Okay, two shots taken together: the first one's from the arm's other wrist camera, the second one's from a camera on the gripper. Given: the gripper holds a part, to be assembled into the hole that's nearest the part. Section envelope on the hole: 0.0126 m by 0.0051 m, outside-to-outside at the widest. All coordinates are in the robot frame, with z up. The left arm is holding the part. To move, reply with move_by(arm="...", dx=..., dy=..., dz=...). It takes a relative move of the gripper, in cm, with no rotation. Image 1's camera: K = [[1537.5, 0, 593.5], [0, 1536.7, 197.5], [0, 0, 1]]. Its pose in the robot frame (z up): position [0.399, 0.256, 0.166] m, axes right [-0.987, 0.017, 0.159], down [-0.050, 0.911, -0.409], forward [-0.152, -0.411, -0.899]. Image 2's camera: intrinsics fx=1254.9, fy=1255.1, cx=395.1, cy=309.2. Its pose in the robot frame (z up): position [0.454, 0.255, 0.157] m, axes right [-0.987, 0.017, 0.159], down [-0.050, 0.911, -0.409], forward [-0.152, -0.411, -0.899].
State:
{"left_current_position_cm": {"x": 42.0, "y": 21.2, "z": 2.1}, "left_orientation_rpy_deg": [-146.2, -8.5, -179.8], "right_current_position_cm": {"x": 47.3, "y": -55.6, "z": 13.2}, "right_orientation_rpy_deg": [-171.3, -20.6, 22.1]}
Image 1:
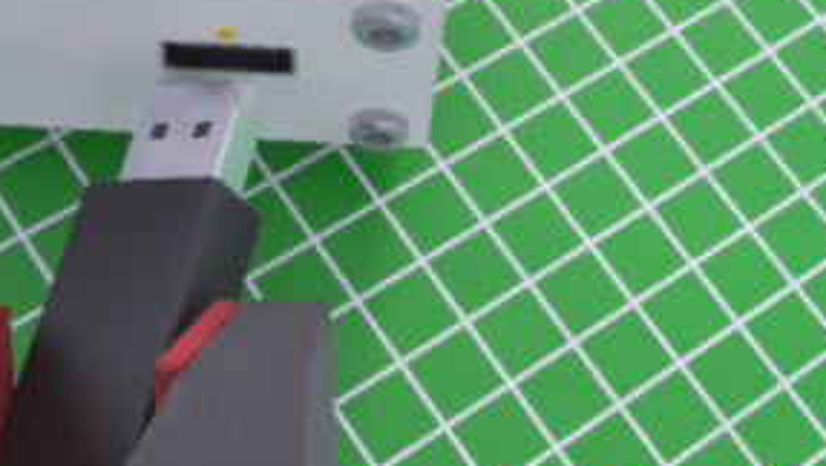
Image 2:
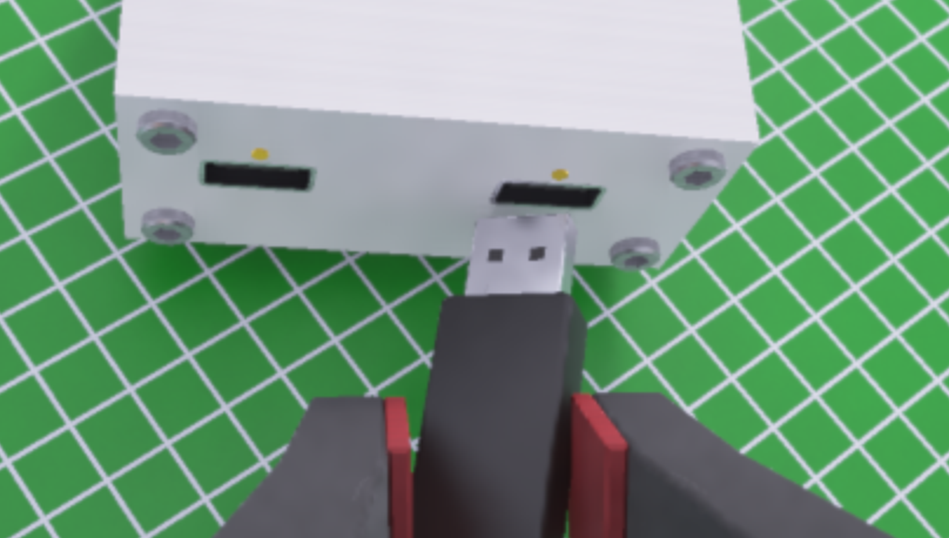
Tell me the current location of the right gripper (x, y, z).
{"x": 47.3, "y": -55.6, "z": 13.2}

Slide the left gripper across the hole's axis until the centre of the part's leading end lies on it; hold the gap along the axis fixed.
move_by(arm="left", dx=-0.2, dy=0.0, dz=0.3)
